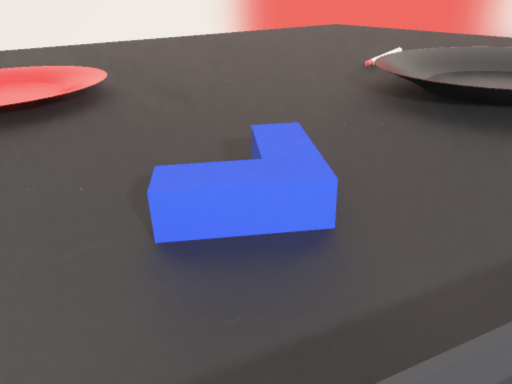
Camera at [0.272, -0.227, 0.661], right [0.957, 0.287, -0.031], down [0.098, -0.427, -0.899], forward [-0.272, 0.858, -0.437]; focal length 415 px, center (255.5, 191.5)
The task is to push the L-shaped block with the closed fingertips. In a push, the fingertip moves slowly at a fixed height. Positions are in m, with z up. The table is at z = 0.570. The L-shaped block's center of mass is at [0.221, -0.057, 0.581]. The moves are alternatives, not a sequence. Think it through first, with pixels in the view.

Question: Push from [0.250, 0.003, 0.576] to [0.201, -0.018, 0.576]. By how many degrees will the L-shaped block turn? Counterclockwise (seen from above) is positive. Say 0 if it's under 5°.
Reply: Center of mass: [261, 179]
Path: [338, 151] to [246, 157]
Looking along the push, its line passes 0.044 m right of the center of mass.
Pushing on the right turns it counterclockwise.
Answer: 39

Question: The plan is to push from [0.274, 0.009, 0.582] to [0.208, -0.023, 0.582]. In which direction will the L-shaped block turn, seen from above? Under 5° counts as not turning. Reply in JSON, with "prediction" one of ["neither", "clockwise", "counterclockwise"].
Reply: Center of mass: [261, 179]
Path: [383, 139] to [255, 150]
Looking along the push, its line passes 0.036 m right of the center of mass.
Pushing on the right turns it counterclockwise.
Answer: {"prediction": "counterclockwise"}
